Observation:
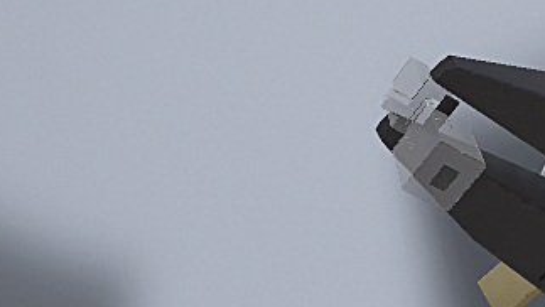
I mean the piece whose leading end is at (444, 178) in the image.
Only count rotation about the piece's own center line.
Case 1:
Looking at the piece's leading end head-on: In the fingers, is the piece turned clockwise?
no

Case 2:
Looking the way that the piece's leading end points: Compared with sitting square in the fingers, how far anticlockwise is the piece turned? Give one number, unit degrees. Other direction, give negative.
-8

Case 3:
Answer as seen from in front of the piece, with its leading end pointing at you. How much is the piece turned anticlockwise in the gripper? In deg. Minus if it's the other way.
+8

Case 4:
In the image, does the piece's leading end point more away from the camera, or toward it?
toward

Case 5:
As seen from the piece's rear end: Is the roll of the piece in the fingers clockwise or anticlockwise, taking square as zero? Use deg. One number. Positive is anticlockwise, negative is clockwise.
-8
